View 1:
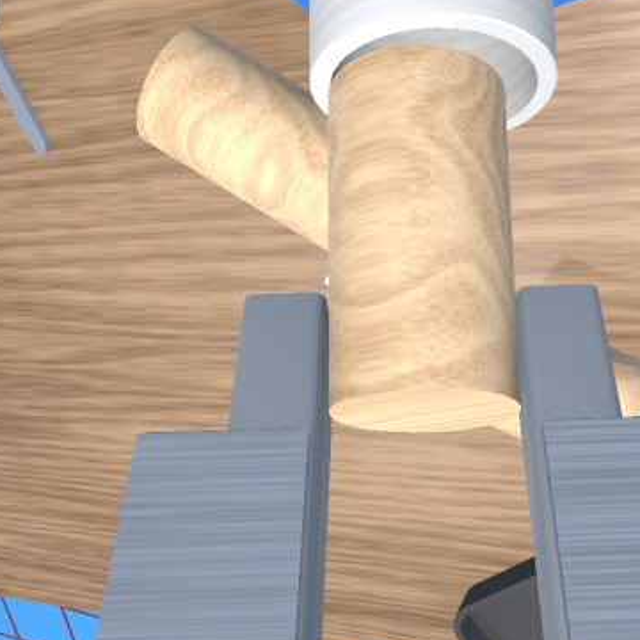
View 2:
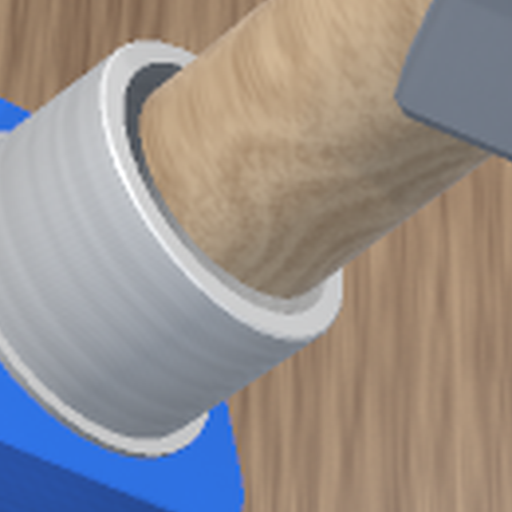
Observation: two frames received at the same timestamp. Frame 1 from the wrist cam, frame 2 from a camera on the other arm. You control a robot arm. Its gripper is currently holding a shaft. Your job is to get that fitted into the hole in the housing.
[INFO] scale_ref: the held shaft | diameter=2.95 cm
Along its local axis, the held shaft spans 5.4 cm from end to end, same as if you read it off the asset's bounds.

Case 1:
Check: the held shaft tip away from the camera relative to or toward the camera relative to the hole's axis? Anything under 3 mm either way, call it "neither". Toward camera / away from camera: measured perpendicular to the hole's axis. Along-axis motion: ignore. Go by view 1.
neither

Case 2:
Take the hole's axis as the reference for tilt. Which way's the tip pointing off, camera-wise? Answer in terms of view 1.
Away from the camera.

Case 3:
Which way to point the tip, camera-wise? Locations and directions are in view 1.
Toward the camera.
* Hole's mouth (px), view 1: [434, 89]
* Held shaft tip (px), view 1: [417, 98]
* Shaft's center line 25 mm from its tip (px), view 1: [420, 238]
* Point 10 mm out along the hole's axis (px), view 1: [436, 145]
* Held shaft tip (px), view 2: [232, 190]
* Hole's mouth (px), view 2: [228, 186]
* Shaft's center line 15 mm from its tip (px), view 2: [324, 119]
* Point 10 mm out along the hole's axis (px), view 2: [290, 142]
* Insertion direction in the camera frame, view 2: [-0.74, 0.52, 0.43]
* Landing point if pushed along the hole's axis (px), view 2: [222, 198]
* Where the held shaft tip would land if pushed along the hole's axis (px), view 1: [416, 89]

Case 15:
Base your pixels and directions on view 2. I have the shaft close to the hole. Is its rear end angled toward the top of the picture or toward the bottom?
Top

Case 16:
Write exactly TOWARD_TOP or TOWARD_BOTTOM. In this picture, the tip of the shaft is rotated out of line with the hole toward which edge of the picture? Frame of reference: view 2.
TOWARD_BOTTOM

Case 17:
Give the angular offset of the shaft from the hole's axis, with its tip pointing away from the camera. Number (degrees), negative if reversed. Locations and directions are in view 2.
1

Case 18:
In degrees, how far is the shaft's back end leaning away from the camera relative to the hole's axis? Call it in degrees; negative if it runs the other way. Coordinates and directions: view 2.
-1
